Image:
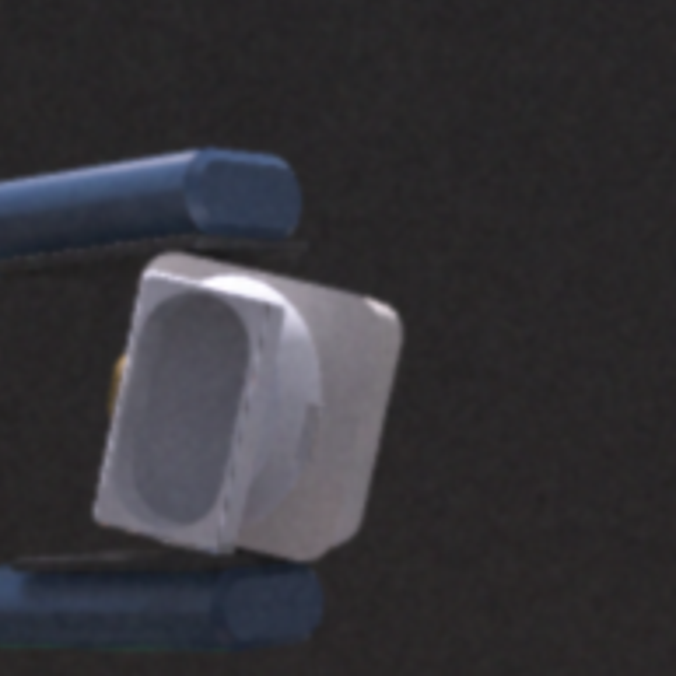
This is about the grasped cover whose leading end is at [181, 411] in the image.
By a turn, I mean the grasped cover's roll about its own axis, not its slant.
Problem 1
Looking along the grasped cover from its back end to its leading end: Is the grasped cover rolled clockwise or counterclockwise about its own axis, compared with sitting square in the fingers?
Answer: counterclockwise
